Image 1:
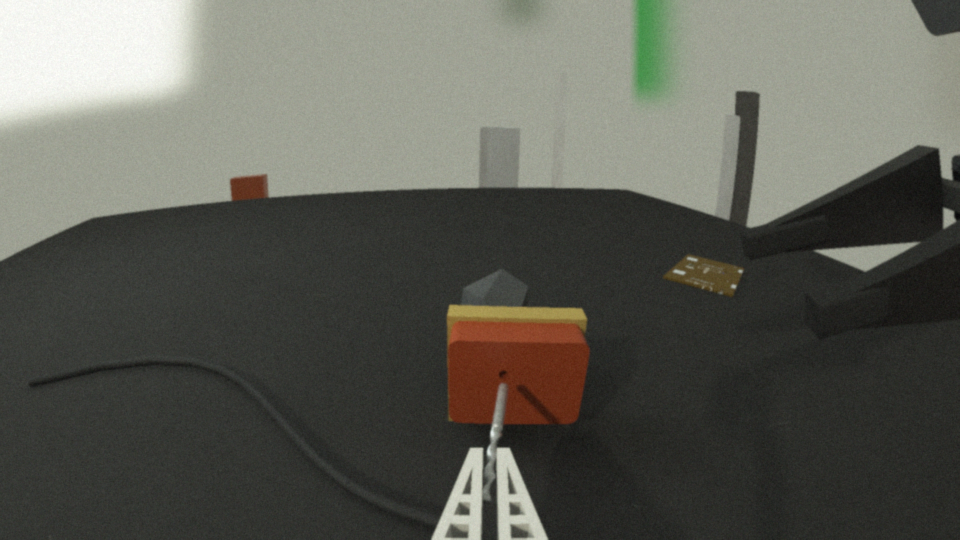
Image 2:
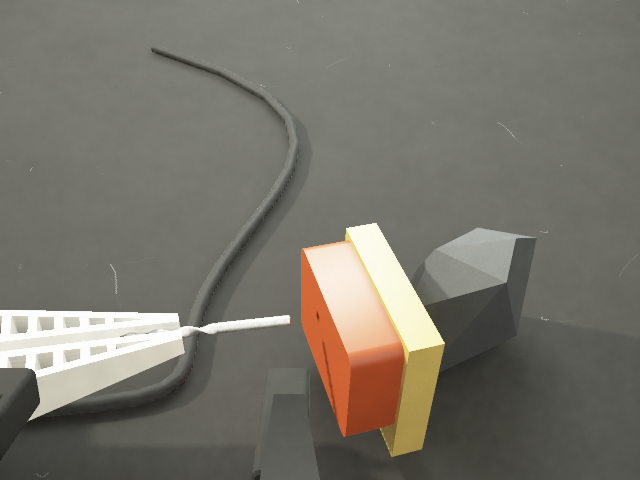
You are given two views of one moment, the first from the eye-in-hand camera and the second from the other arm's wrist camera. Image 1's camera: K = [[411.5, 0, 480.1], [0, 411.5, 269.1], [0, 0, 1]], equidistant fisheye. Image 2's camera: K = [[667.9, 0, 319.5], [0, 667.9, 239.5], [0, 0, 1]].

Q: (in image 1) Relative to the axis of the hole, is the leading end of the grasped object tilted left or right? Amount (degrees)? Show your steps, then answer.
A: Leading end at x=503, y=386
50 mm back along its center line: x=487, y=482
If it were straight, that would be at x=508, y=484
The difference has a component of 20.8 px left
At about 3.52 px/mm, that's 20.8 / 3.52 = 5.9 mm
Its tail end leans asin(5.9 / 50) = 7° that way, so its leading end points right
Final answer: Right, 7°

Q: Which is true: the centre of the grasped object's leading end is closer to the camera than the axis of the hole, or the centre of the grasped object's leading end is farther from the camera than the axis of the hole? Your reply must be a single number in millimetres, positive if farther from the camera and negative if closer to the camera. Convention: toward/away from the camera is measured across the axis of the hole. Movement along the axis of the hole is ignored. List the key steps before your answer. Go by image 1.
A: Image 1: leading end at x=503, y=386, hole at x=503, y=374
Image 2: leading end at x=290, y=320, hole at x=318, y=317
Let g be the gap along the axis, d the offset away from image 1's camera, and s the offset to the right in image 1
s ≈ -0.1 mm
In image 1 it looks 4.6 mm out along the axis: 0.55 g + 0.83 d = 4.6
In image 2 it looks 9.6 mm out along the axis: 0.98 g + 0.14 d - 0.15 s = 9.6
Solving: g = 9.9 mm, d = -1.0 mm
Final answer: -1.0

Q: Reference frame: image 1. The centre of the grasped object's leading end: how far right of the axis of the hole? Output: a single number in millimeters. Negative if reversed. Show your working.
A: Leading end at x=503, y=386, hole at x=503, y=374
Gap along the axis ≈ 10.0 mm
Pushed straight in, it lands at x=503, y=372
Its miss has a component of 0.4 px left
Scale that way ≈ 2.47 px/mm
Offset = 0.4 / 2.47 = 0.2 mm
Final answer: -0.2
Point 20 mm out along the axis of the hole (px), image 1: x=505, y=404
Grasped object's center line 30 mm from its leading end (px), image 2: x=202, y=329
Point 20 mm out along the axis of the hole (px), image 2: x=262, y=328
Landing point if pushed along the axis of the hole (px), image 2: x=317, y=314

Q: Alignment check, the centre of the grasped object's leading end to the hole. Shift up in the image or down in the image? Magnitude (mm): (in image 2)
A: Down, 0.9 mm

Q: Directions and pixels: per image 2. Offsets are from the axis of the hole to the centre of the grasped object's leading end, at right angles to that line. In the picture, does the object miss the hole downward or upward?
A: It misses upward in the picture.

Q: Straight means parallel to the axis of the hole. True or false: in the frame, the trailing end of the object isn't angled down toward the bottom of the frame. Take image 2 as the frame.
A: True
